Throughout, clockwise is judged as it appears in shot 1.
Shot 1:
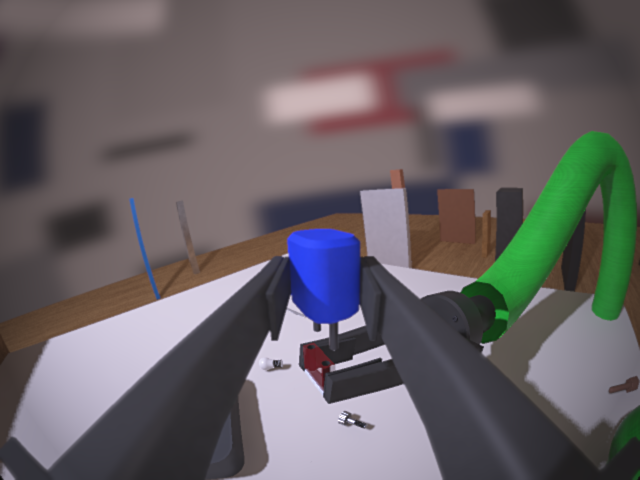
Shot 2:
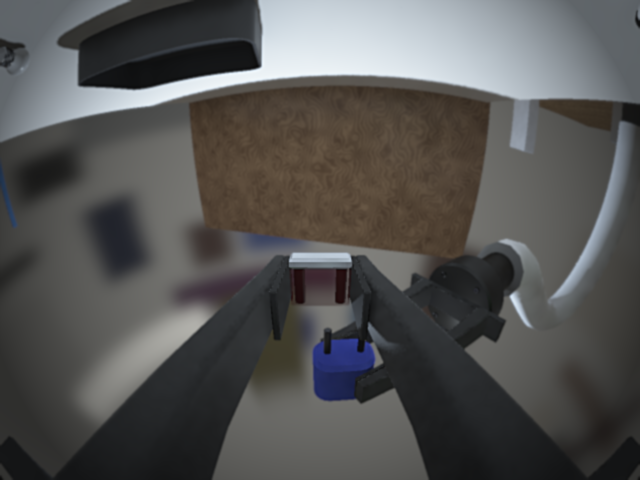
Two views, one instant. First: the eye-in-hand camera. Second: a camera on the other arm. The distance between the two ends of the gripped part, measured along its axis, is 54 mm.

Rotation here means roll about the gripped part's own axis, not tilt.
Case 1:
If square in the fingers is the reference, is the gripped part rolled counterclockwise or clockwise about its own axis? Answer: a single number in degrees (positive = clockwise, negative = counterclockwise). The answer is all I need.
-26
